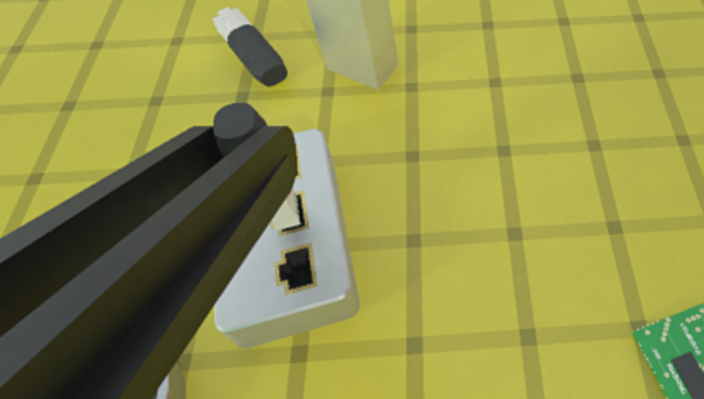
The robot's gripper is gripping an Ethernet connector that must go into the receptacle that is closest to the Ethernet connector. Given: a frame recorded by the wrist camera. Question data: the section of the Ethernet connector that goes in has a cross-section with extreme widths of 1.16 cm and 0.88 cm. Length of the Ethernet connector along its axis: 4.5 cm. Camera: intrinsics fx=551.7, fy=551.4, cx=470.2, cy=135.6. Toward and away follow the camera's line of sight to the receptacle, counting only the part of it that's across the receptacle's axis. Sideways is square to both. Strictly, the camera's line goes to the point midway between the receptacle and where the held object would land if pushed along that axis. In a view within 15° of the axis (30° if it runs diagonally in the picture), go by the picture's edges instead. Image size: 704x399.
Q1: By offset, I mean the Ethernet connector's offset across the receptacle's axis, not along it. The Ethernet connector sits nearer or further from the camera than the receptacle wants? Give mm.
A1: Nearer, 3 mm.
